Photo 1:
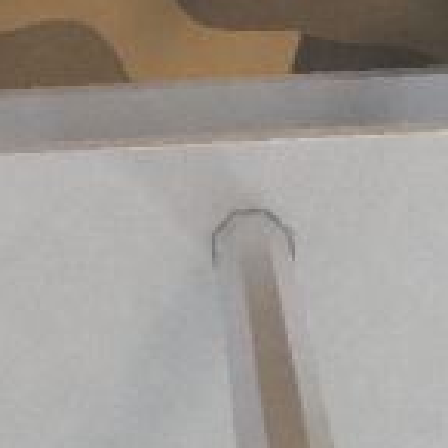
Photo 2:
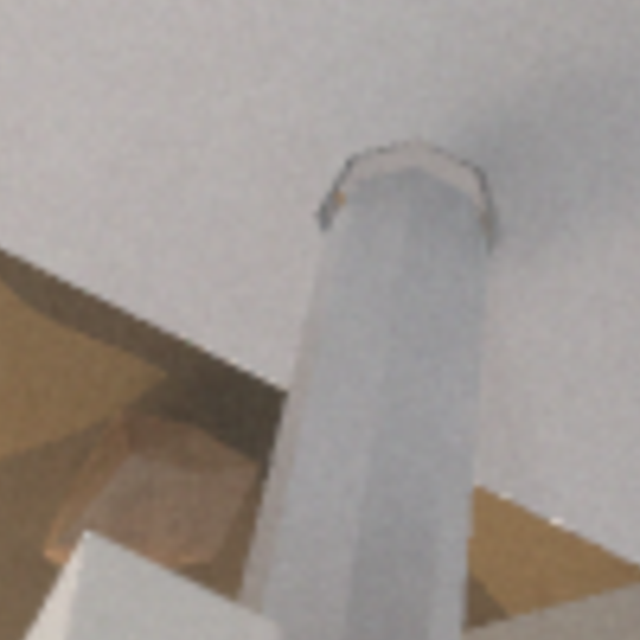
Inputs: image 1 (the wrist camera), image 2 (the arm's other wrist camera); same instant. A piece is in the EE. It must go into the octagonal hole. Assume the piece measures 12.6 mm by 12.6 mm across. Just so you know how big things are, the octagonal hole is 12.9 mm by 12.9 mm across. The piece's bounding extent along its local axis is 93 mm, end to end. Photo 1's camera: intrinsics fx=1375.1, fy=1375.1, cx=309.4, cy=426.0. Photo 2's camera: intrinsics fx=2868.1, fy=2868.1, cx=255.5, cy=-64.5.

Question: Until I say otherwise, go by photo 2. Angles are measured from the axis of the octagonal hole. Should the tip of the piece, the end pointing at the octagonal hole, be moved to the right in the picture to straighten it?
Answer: No
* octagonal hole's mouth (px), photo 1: (252, 248)
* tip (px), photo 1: (251, 249)
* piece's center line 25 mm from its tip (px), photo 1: (261, 311)
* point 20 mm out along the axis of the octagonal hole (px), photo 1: (251, 289)
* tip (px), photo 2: (407, 243)
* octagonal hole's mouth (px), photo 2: (409, 223)
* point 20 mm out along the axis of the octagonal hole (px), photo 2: (404, 335)
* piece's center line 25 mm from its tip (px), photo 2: (389, 359)
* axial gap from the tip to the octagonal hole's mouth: 2.3 mm
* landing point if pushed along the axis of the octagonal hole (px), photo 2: (408, 231)
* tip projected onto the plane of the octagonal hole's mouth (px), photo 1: (251, 245)
